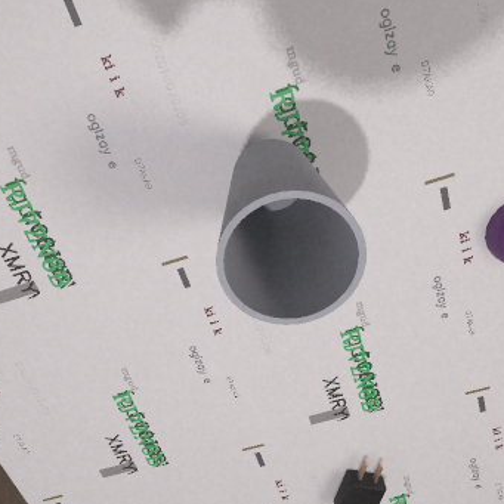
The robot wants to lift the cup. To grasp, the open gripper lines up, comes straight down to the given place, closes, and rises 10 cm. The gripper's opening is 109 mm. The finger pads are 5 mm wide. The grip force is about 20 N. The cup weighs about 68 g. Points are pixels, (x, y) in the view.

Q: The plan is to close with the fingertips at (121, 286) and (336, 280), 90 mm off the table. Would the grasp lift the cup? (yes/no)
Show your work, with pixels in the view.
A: Way in: a finger hits the cup at (345, 300).
Answer: no
